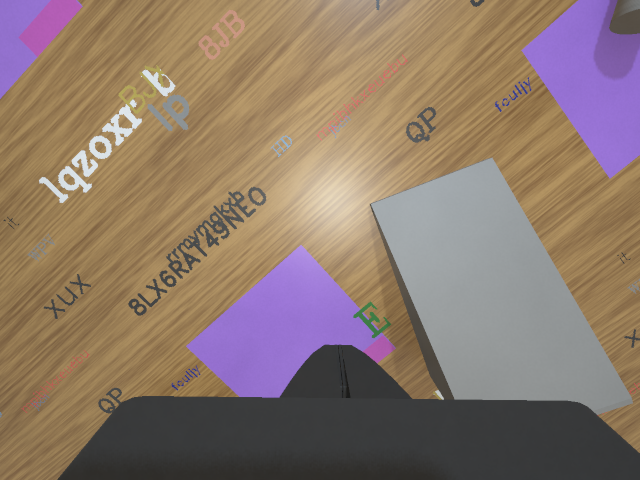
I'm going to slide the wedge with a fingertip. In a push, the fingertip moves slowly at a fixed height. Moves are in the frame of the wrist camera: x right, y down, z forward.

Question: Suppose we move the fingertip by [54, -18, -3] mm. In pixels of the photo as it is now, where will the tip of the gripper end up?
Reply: [470, 313]

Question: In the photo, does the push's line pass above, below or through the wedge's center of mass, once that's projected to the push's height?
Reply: Through it

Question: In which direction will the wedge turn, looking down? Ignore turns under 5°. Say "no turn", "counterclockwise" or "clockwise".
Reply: no turn

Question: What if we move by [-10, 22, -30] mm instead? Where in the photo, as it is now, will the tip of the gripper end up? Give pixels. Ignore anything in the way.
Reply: [310, 465]
